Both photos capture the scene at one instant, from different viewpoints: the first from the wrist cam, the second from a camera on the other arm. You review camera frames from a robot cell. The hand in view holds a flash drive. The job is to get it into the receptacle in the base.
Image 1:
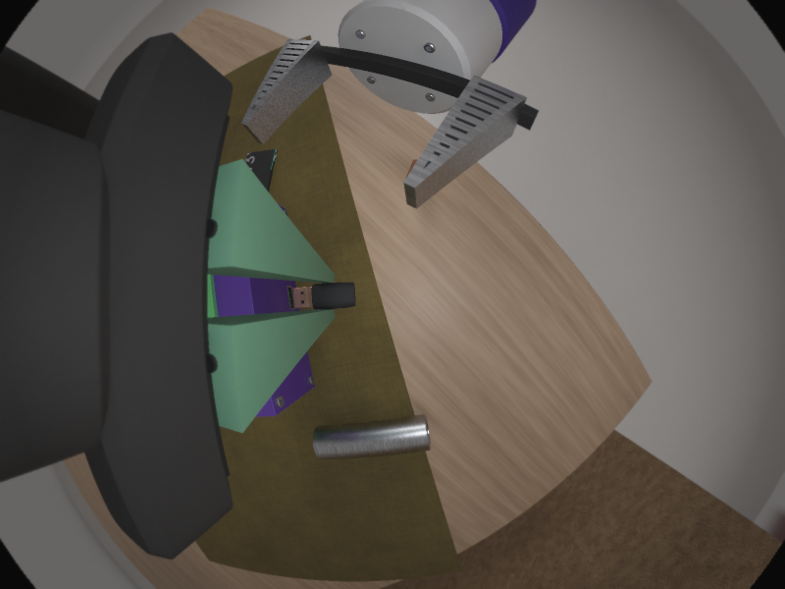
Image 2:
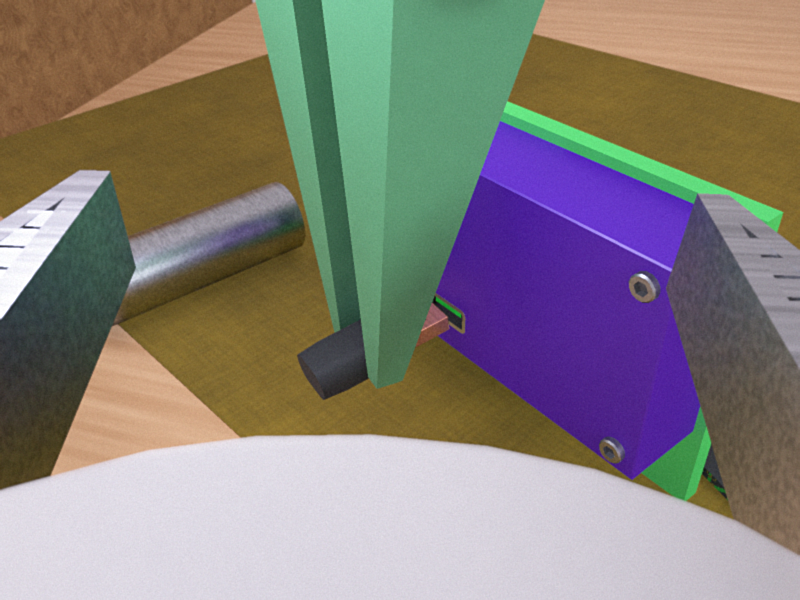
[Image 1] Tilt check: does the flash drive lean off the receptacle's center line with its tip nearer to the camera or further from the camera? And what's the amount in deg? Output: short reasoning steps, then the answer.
If it were straight, the flash drive would be seen about 66° from end-on
It's seen about 72° from end-on
Its tail end leans 72 - 66 = 6° further from the camera, so its tip points nearer to the camera
Answer: 6° nearer
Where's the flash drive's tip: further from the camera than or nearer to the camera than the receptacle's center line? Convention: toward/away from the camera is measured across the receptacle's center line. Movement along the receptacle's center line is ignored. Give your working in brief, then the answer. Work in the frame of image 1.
Image 1: tip at (294, 298), receptacle at (291, 297)
Image 2: tip at (435, 311), receptacle at (445, 311)
Let g be the gap along the axis, d the offset away from image 1's camera, and s the offset downward in image 1
s ≈ 0.7 mm
In image 1 it looks 2.0 mm out along the axis: 0.91 g + 0.42 d = 2.0
In image 2 it looks -1.2 mm across the axis (down is positive): 0.77 d - 0.64 s = -1.2
Solving: g = 2.6 mm, d = -1.0 mm
Answer: nearer
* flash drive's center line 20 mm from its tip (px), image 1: (326, 296)
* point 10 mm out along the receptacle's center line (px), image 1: (305, 294)
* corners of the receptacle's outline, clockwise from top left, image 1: (287, 287), (291, 287), (294, 308), (290, 308)
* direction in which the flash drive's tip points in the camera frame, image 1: [-1.00, 0.06, -0.03]
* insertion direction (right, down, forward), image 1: [-0.98, 0.19, 0.09]
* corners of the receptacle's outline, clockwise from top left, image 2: (430, 292), (462, 314), (462, 330), (430, 307)
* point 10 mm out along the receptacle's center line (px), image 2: (415, 327)
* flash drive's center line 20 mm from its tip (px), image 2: (368, 346)
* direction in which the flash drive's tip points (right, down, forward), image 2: [0.84, -0.43, 0.32]
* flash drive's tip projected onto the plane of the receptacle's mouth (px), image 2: (443, 306)
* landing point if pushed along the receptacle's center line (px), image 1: (290, 299)
